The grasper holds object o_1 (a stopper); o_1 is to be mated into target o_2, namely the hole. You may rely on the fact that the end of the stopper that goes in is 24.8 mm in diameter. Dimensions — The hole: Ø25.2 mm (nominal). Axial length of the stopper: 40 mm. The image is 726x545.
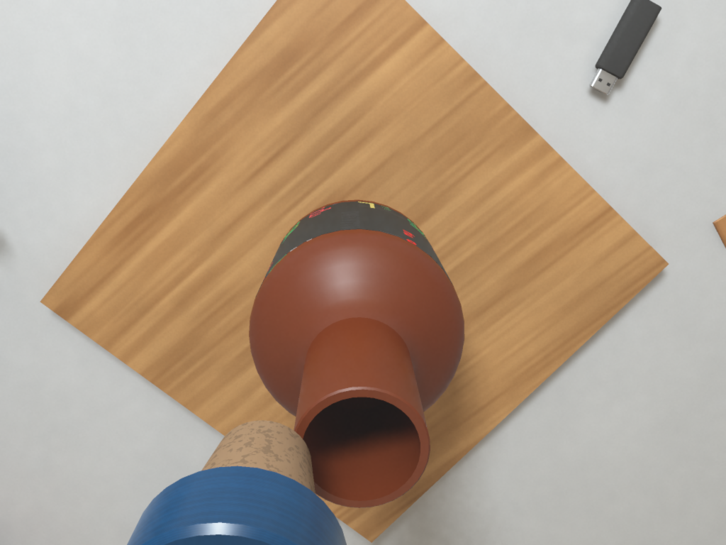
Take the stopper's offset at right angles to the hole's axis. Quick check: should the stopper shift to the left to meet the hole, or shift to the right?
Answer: It should shift to the right.
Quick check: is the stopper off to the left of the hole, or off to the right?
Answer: It's off to the left.
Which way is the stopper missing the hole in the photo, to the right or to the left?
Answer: It's missing it to the left.
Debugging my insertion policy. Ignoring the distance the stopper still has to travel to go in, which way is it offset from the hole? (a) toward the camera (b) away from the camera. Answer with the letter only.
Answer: b
